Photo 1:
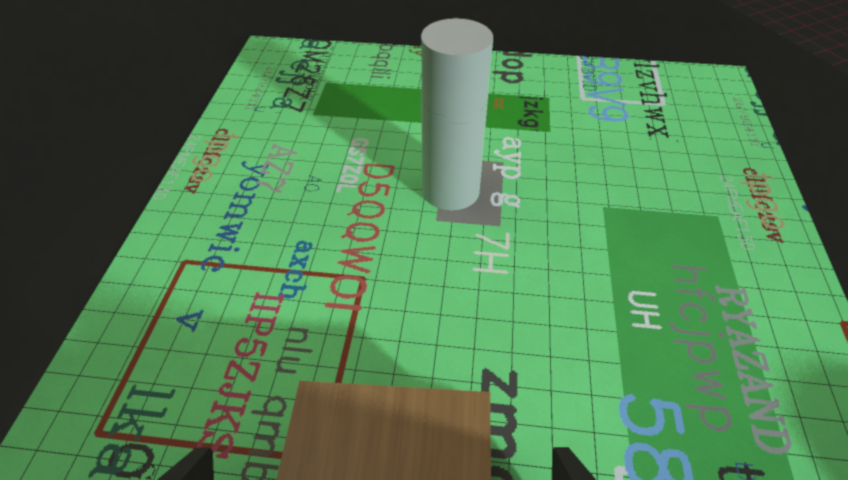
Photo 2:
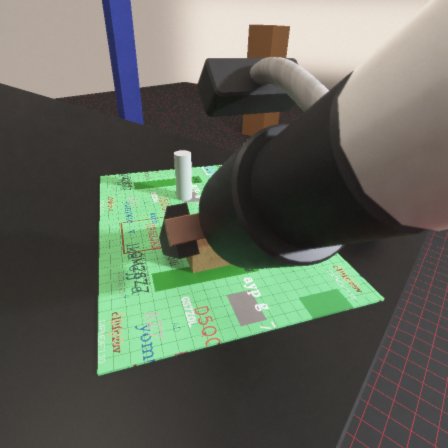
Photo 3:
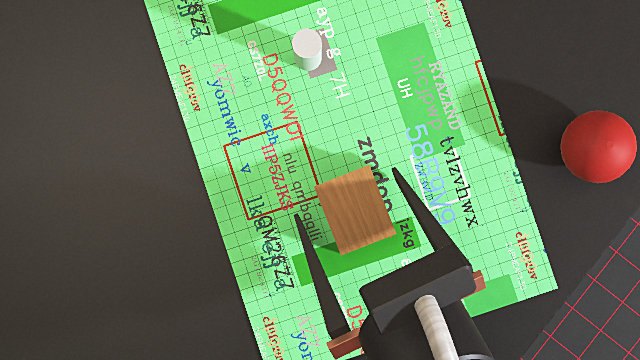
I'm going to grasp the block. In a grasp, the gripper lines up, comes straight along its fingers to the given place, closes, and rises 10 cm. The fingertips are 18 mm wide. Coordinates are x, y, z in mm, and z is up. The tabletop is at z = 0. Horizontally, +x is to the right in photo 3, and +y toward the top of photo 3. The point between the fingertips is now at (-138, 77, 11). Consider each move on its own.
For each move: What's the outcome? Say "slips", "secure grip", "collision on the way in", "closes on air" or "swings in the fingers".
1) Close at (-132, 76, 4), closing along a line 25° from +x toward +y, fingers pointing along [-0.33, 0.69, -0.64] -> collision on the way in
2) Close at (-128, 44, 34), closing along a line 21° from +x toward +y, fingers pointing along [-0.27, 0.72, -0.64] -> closes on air
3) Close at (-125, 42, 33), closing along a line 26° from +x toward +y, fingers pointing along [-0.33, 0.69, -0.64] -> closes on air
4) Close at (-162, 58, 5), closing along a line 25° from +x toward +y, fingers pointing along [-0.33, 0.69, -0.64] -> collision on the way in
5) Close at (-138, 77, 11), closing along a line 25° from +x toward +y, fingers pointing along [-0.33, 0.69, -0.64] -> secure grip
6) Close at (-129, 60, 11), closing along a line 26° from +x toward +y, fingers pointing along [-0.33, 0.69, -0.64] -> secure grip
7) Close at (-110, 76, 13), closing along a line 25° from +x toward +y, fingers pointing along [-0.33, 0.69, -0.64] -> collision on the way in
